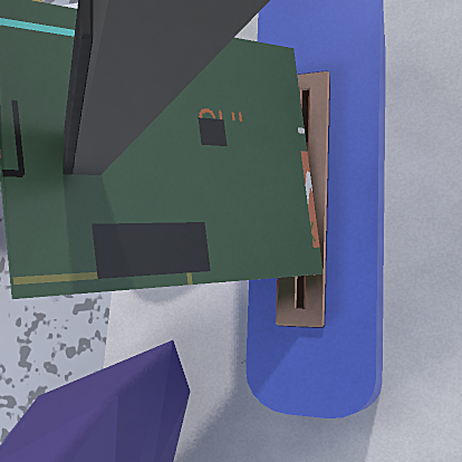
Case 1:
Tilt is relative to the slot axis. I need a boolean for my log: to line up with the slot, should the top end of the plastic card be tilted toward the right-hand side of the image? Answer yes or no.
yes
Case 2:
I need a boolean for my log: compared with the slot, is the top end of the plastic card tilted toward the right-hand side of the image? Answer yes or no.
no
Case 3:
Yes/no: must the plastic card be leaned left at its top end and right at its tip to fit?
no
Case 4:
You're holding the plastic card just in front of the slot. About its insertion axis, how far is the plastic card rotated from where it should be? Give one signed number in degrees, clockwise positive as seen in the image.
-5°
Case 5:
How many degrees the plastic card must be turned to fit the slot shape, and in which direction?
5° clockwise
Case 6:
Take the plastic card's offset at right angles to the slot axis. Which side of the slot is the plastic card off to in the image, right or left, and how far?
Right, 4 mm
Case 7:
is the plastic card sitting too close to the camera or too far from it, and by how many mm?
too far from the camera, 5 mm
